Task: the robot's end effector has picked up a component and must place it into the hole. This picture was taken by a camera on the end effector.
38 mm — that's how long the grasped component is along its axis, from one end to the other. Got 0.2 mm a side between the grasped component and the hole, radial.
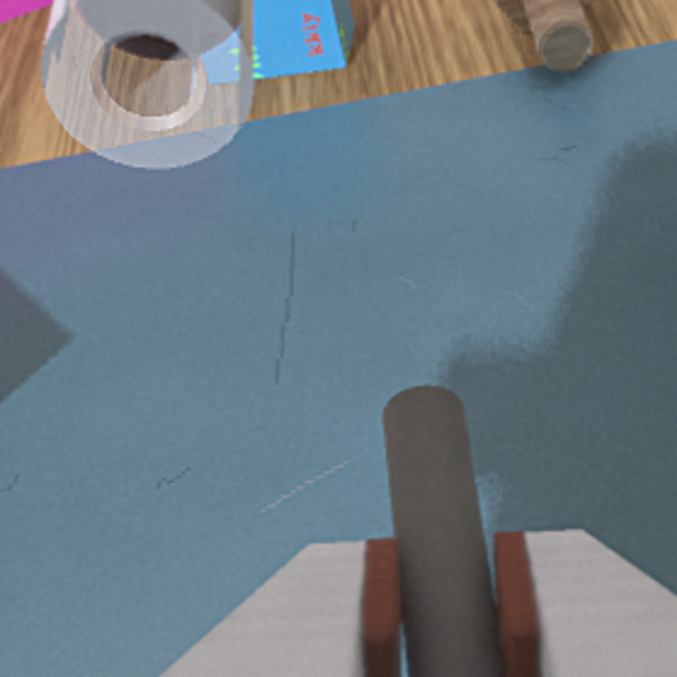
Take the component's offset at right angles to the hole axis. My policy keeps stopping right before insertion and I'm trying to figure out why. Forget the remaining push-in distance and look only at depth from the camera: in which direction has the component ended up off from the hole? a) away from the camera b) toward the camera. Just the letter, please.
a
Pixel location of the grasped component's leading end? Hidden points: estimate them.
(422, 408)
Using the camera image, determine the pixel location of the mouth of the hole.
(148, 82)
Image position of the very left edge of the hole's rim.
(100, 82)
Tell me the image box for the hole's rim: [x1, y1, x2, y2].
[100, 39, 196, 122]
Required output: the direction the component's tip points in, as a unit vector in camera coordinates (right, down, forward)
[-0.08, -0.71, 0.70]
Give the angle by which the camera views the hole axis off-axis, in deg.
31.9 degrees
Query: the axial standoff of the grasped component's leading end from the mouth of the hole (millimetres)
14 mm
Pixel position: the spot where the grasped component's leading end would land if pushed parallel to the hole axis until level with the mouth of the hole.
(408, 297)
